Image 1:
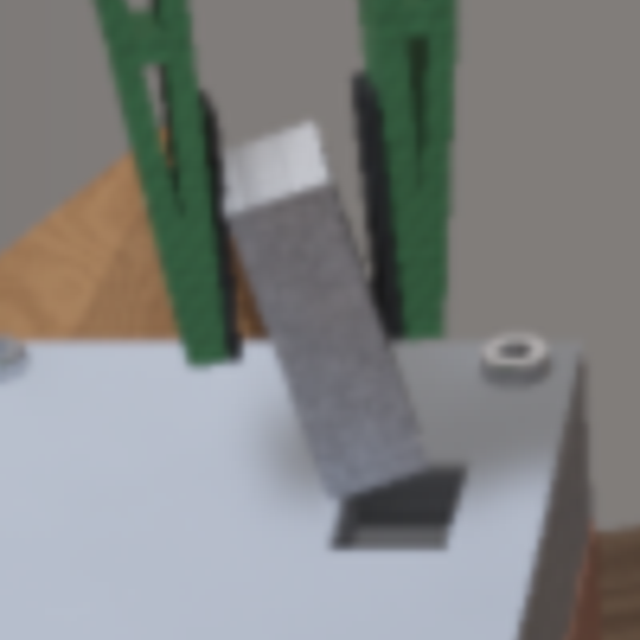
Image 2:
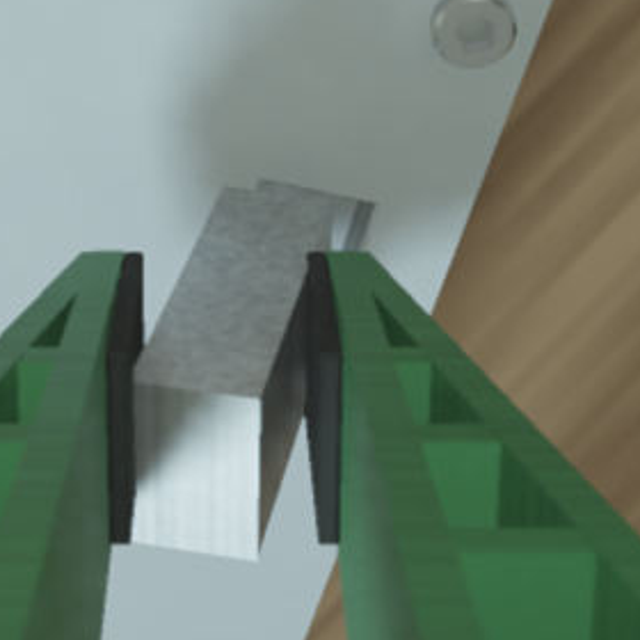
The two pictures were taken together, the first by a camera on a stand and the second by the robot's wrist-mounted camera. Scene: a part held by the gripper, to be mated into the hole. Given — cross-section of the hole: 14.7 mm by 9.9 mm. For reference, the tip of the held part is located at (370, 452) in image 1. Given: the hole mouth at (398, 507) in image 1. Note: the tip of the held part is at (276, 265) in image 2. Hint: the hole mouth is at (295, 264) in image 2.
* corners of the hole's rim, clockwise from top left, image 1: (353, 466), (465, 466), (445, 548), (330, 548)
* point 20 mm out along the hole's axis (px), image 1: (385, 302)
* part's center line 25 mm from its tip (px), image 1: (282, 201)
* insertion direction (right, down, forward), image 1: [0.02, 0.91, 0.42]
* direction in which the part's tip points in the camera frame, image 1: [0.26, 0.88, 0.40]
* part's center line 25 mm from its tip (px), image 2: (204, 444)
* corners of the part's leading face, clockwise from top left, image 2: (223, 186), (333, 199), (327, 343), (222, 329)
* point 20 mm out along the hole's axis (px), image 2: (307, 414)
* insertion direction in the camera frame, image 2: [-0.01, -0.53, 0.85]
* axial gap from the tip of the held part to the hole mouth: 4 mm
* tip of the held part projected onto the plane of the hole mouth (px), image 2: (274, 237)
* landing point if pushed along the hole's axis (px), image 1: (373, 494)
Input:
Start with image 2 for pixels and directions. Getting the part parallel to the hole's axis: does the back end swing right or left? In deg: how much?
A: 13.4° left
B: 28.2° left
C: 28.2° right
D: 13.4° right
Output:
D
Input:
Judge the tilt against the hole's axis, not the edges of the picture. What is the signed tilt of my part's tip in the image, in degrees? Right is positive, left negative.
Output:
13.4°
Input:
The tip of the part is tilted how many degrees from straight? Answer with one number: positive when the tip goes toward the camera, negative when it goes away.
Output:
-4.7°
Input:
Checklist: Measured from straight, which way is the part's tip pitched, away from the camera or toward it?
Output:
The tip is pitched 4.7° away from the camera.
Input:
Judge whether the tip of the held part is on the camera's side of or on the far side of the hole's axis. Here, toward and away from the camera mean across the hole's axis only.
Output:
camera's side
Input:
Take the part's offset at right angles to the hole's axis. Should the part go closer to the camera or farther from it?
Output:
Farther
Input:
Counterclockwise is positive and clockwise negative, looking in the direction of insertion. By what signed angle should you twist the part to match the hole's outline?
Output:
-14.2°
